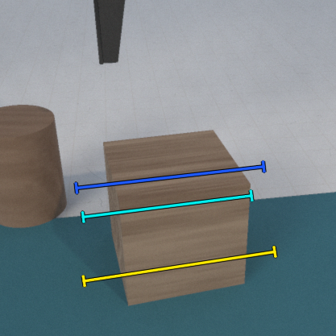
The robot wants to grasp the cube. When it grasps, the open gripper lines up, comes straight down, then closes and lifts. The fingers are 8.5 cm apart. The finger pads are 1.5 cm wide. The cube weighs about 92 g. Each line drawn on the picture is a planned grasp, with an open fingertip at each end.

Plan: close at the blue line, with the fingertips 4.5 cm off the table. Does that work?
Yes
